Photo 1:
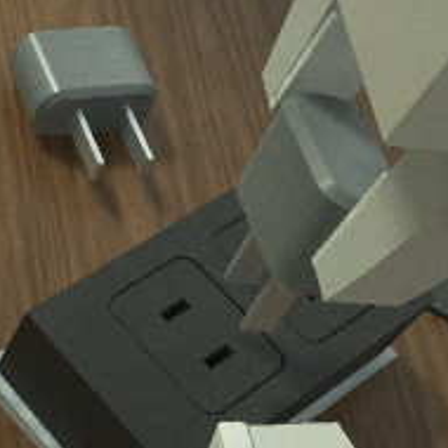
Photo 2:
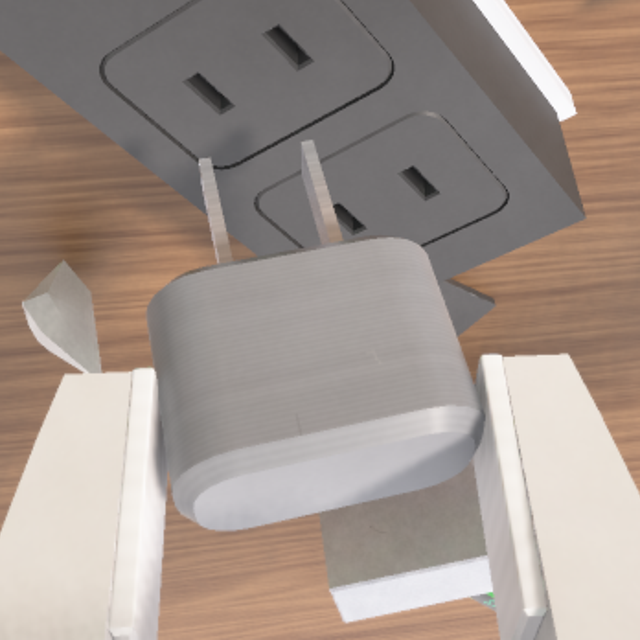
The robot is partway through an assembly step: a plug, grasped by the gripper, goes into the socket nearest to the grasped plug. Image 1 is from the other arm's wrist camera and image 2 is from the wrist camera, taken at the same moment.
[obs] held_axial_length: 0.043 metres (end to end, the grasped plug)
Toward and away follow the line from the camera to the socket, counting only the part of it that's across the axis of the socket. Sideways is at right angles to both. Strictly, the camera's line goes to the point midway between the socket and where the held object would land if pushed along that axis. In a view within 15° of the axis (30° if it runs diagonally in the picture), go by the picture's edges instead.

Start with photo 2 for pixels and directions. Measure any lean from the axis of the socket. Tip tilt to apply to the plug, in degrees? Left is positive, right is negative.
-11°

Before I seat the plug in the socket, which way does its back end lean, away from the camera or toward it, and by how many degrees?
Away from the camera, by 3 degrees.

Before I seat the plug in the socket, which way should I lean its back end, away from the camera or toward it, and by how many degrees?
Toward the camera, by 3 degrees.

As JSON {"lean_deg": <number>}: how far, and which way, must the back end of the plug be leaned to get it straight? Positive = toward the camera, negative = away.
{"lean_deg": 3}

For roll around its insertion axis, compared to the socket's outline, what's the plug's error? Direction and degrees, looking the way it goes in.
Clockwise 35°

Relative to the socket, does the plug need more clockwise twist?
No.

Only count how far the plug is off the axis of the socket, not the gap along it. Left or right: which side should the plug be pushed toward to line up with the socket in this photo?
left

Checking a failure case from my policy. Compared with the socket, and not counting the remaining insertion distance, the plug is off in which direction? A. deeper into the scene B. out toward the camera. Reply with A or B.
A

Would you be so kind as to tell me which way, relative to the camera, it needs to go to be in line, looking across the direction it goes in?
Toward the camera
